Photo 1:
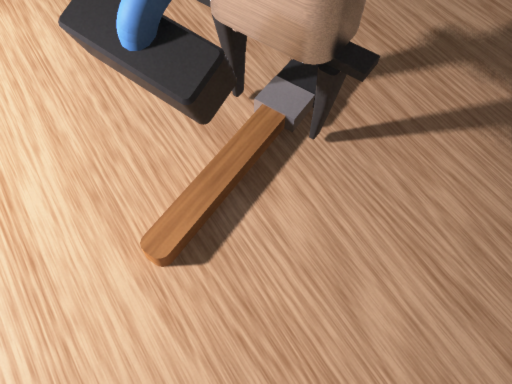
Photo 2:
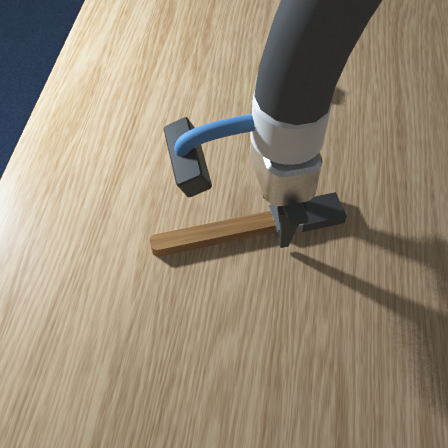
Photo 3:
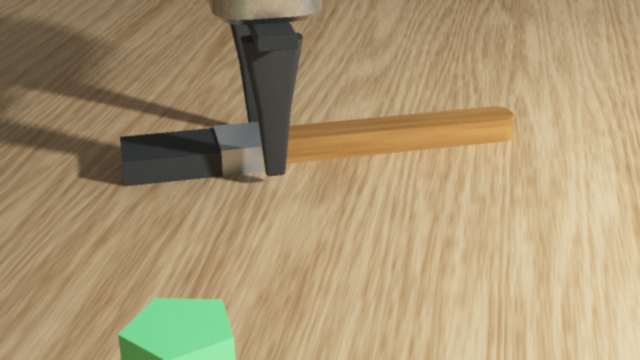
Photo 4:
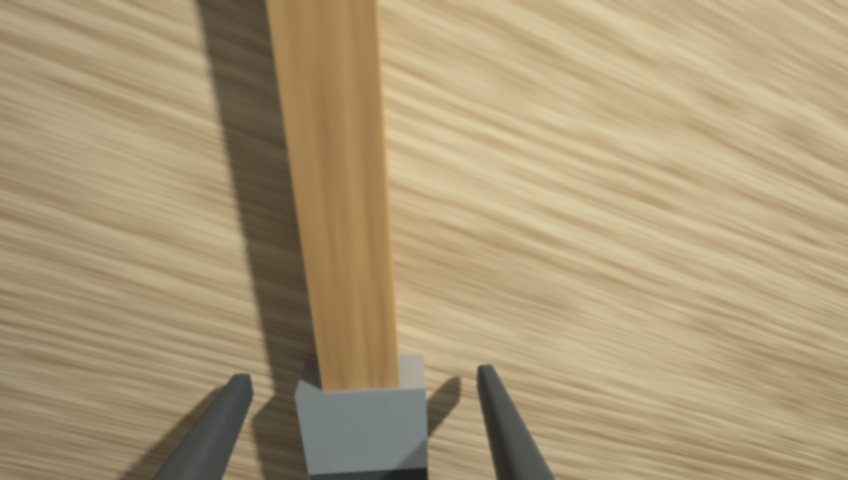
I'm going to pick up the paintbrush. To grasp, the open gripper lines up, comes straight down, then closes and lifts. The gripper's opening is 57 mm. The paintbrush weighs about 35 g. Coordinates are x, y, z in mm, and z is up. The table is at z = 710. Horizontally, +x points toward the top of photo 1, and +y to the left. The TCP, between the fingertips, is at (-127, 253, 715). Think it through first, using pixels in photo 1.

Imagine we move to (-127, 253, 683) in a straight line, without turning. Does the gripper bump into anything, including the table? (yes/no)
Path of the gripper's tip: (275, 113) to (272, 143)
Height above the table: 5 mm to -27 mm
After 6 mm, a finger hits the table at (239, 95).
Answer: yes
